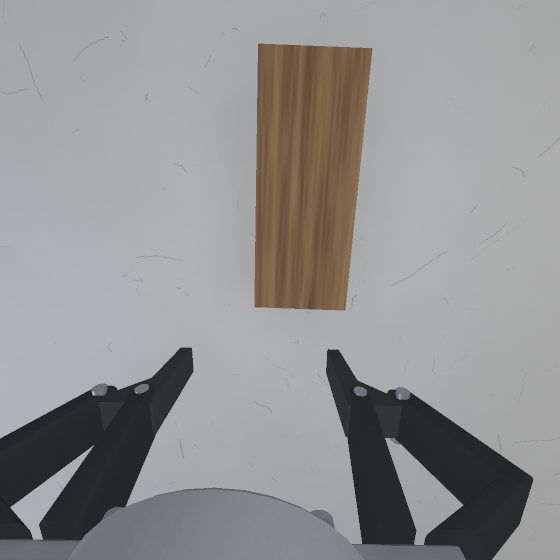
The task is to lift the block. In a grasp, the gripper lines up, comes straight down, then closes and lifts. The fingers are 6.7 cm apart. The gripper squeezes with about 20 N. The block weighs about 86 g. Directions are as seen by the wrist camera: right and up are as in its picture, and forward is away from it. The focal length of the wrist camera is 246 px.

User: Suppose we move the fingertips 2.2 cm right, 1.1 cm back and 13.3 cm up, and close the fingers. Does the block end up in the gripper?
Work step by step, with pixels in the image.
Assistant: Open fingertips: (232, 75) and (379, 77)
Their height above the table: 1.4 cm
Way in: clear.
The fingers overlap it by 1.5 cm from their tips.
Width at the pads: 4.4 cm
Once gripped, the pads press on it head-on.
Weight: about 86 g
Center of mass: (303, 195), 5.2 cm horizontally from the middle of where it's gripped
The pads can hold that.
Answer: Yes

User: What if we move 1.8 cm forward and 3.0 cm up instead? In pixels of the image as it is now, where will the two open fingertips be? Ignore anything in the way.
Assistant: (204, 296) and (320, 298)

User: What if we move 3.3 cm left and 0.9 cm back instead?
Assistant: (115, 366) and (260, 367)

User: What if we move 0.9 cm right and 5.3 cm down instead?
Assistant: (210, 465) and (343, 467)
